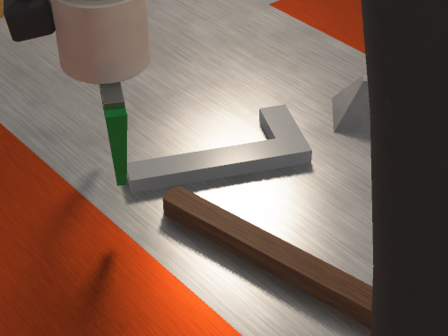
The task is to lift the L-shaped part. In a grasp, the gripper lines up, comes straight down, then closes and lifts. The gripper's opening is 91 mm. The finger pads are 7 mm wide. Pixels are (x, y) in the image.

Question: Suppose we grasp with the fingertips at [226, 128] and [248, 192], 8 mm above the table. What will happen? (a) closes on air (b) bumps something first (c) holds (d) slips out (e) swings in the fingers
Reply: c
